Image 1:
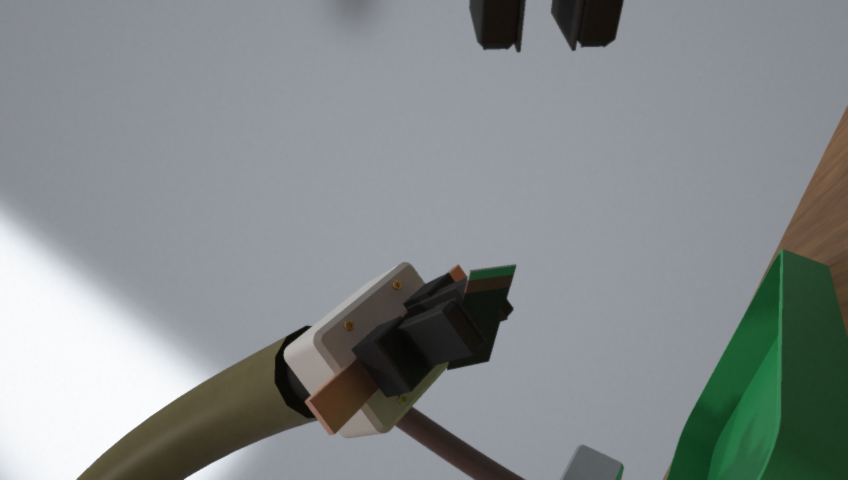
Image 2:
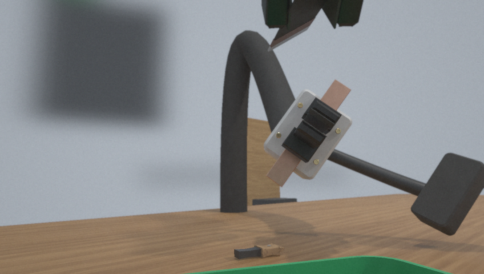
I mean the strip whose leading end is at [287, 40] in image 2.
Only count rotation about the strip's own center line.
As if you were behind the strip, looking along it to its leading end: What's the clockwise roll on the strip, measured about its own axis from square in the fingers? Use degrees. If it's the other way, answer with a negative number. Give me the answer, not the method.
-31.4
